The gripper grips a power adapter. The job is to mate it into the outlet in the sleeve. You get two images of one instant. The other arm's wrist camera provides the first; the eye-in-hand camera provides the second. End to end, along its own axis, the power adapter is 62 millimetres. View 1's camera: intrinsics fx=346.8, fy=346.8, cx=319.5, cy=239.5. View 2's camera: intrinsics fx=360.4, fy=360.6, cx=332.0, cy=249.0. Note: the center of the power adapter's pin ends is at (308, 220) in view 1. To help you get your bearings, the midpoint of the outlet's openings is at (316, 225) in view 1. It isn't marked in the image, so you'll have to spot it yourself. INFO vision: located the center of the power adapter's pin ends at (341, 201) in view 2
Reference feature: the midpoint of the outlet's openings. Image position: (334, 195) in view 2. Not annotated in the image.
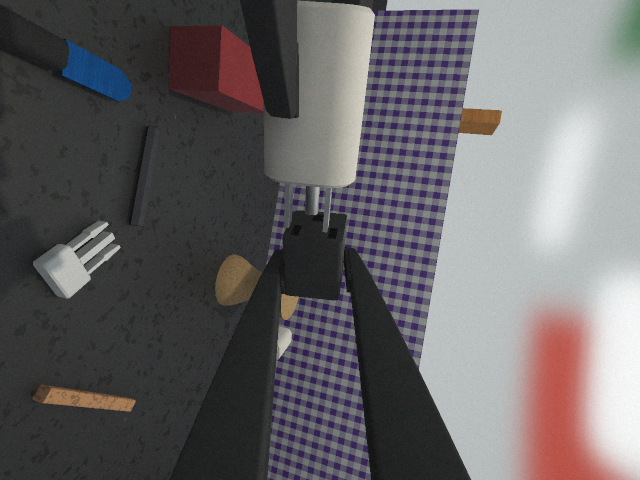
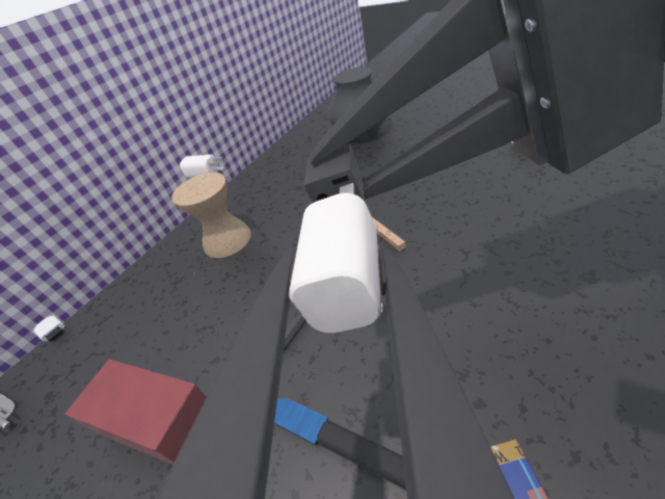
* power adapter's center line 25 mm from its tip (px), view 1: (313, 148)
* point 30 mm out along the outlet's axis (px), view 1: (318, 139)
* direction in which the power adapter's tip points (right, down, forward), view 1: [-0.07, 0.88, 0.48]
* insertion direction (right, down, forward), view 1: [-0.02, 0.87, 0.49]
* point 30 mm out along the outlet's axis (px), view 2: (333, 238)
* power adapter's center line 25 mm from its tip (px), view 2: (339, 235)
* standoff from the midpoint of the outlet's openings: 3 mm
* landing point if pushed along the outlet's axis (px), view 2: (341, 197)
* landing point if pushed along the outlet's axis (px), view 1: (308, 227)

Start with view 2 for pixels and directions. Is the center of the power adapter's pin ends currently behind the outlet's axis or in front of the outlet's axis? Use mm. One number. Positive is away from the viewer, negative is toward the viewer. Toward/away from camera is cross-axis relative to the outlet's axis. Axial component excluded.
+1

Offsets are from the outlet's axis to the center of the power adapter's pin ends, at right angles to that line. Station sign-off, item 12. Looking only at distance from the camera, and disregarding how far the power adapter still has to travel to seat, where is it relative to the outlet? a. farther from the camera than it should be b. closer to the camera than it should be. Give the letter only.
a

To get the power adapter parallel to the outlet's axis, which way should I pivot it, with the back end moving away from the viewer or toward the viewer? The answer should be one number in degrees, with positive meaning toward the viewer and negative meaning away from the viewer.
-2

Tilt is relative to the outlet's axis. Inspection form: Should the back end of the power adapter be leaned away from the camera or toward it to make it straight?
The back end should be leaned 2° away from the camera.

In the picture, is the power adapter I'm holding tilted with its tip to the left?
No

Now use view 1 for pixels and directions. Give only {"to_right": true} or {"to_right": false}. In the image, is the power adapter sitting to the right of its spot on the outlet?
{"to_right": false}

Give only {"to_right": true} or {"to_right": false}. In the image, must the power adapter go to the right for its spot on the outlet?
{"to_right": true}
